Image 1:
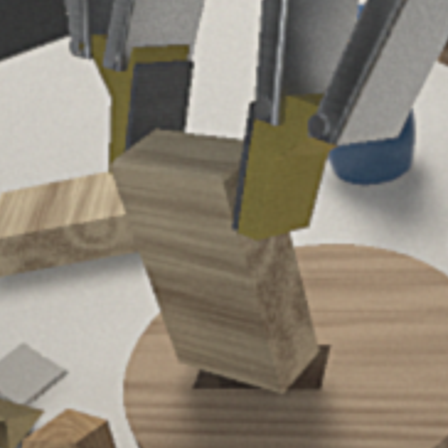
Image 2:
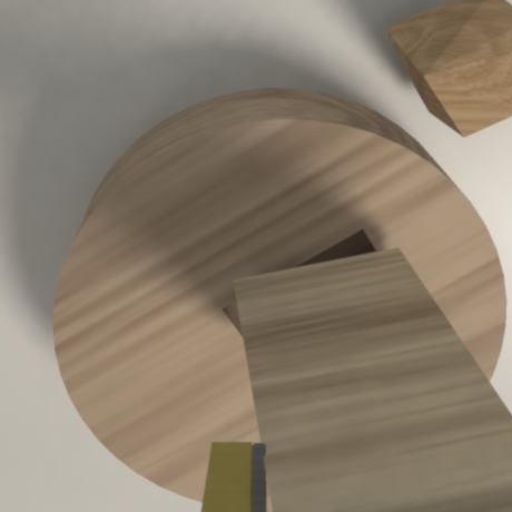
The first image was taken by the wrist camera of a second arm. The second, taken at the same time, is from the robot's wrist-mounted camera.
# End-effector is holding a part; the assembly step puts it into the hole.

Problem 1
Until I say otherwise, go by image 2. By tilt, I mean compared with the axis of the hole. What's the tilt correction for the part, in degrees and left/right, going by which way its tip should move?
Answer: 3.5° right
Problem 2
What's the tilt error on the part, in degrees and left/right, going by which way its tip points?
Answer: 3.5° left
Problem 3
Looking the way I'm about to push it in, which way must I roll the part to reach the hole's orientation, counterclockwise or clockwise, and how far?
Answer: Counterclockwise, 22.6°.
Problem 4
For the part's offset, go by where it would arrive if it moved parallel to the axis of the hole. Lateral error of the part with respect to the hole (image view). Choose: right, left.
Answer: Right
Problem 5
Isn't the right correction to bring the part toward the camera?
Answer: No
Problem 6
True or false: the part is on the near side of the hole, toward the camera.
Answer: True
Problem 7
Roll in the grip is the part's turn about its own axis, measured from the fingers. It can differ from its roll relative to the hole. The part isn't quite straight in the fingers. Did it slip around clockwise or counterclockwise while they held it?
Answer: It slipped around counterclockwise, 9.0 degrees.
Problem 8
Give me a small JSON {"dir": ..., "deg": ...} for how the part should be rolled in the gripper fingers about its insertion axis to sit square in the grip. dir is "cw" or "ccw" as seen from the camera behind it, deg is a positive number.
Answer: {"dir": "cw", "deg": 9.0}
